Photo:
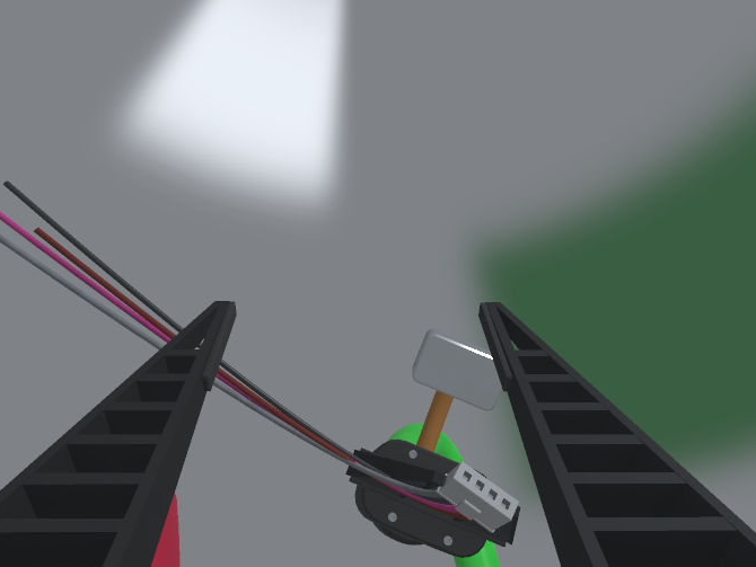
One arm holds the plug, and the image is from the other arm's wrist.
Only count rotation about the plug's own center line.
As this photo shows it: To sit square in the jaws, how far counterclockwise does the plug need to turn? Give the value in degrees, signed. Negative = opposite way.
14
